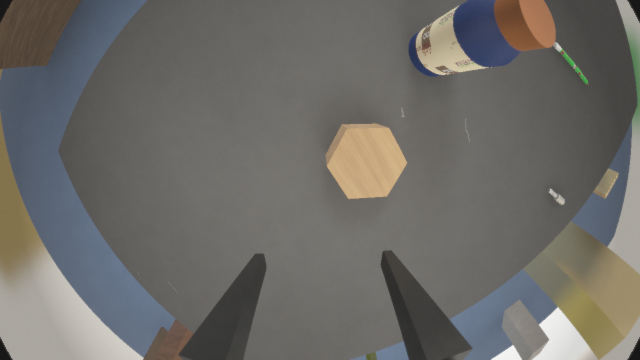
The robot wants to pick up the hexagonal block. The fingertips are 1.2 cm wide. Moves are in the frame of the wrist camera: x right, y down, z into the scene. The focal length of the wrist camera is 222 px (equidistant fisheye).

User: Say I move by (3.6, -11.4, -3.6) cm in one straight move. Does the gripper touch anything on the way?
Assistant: Yes.
